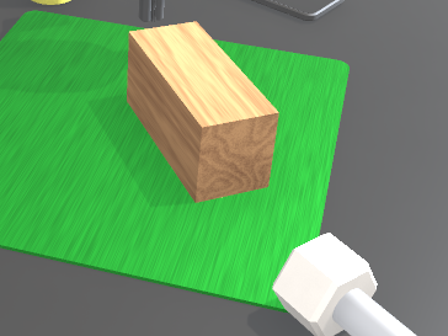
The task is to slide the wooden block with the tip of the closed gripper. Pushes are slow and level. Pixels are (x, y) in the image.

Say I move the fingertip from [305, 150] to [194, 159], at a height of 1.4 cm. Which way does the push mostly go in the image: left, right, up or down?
left

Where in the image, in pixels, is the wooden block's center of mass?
[195, 106]

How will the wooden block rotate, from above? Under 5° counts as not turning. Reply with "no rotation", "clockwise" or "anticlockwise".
clockwise
